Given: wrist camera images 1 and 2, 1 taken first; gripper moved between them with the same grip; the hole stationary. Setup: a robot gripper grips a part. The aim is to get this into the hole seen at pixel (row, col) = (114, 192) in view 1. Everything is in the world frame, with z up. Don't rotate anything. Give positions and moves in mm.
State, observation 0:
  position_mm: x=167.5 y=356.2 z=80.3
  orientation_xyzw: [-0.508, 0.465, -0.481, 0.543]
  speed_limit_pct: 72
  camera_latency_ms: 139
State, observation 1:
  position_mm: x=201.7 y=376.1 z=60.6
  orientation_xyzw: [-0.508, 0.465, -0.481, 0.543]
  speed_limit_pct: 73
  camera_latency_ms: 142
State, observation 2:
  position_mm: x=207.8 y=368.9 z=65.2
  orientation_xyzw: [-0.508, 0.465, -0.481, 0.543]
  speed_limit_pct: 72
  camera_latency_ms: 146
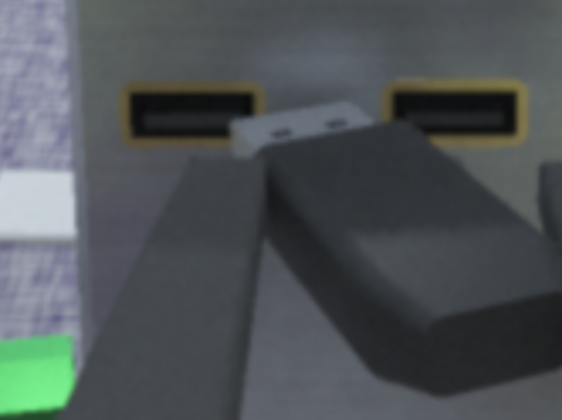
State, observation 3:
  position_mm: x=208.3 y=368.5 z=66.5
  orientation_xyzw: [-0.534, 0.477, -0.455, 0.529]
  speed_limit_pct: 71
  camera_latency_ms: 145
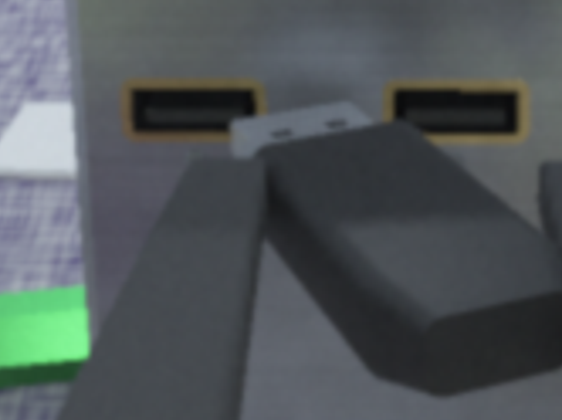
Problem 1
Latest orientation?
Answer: [-0.534, 0.477, -0.455, 0.529]

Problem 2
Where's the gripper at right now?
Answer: x=208.3 y=368.5 z=66.5

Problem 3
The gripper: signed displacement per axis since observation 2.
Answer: x=0.5 y=-0.4 z=1.3

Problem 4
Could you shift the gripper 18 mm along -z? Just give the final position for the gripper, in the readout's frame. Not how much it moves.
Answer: x=208.3 y=368.5 z=48.5
